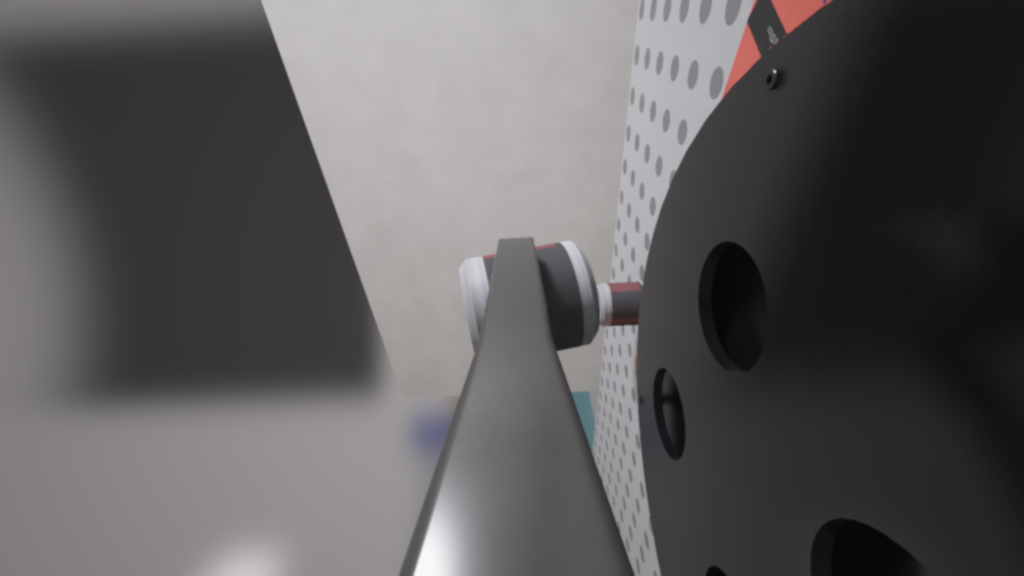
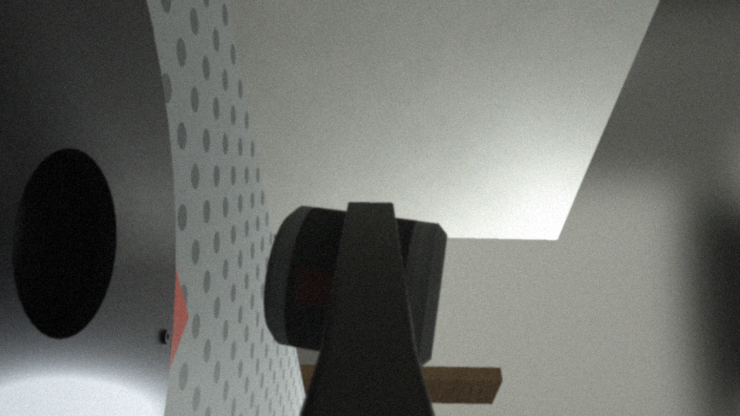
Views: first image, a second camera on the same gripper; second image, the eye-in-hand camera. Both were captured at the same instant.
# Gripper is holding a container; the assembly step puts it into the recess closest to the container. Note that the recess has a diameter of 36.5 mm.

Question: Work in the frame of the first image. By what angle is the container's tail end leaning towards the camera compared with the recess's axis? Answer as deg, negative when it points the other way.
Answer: 6.9
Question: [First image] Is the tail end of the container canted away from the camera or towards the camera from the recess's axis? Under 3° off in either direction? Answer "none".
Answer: Towards
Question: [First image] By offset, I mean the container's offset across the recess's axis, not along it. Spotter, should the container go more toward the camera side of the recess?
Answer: No
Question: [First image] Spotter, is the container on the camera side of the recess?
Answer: Yes
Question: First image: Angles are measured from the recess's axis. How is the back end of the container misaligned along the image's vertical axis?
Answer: Tilted down
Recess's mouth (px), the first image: [727, 307]
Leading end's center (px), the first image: [583, 291]
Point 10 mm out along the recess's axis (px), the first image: [690, 308]
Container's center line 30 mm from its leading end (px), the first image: [474, 312]
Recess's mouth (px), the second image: [73, 242]
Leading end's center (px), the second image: [284, 272]
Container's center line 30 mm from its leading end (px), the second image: [431, 295]
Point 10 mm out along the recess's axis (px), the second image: [125, 243]
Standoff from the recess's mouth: 40 mm
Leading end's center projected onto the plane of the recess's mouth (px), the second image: [88, 269]
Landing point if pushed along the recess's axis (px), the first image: [736, 284]
